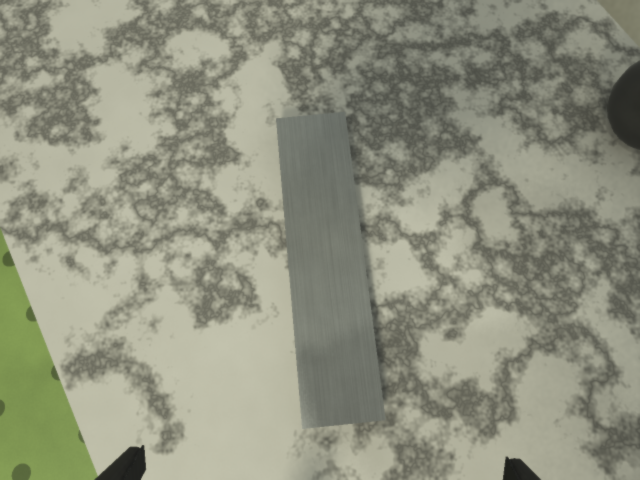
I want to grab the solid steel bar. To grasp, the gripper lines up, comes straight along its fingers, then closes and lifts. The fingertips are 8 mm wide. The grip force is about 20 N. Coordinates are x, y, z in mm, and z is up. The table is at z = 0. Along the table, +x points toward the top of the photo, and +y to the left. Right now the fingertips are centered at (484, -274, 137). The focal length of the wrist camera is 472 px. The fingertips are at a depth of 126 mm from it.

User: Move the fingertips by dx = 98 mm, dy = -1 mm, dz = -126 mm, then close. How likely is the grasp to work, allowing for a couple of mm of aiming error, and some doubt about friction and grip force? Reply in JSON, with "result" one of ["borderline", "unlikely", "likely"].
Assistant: {"result": "borderline"}

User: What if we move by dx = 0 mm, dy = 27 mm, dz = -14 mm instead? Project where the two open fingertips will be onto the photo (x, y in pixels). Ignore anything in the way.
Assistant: (71, 449) and (394, 459)
